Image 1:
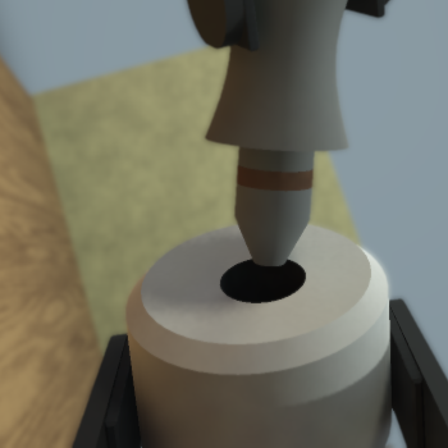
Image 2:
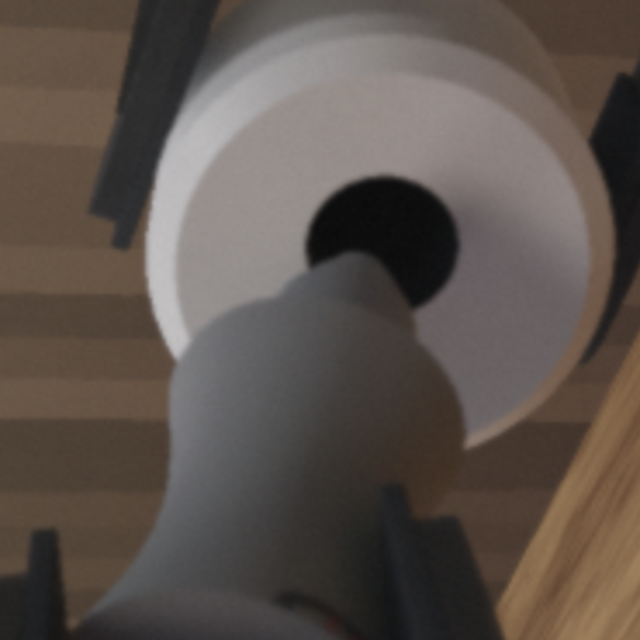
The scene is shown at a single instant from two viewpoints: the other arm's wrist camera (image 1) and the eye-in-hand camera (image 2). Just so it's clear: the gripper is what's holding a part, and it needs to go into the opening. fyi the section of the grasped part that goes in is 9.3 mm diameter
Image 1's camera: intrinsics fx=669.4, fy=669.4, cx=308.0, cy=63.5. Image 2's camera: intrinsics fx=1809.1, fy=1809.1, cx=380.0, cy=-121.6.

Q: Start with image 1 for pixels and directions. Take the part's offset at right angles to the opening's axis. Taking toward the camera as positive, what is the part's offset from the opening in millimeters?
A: -2.1 mm
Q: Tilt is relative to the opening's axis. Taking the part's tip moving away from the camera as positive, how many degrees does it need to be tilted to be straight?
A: 13°
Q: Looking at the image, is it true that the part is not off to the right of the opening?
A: No
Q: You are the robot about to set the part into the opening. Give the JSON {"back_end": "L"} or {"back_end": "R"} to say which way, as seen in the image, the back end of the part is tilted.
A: {"back_end": "R"}
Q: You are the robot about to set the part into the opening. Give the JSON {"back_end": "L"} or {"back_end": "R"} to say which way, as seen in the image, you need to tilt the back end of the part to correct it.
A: {"back_end": "L"}
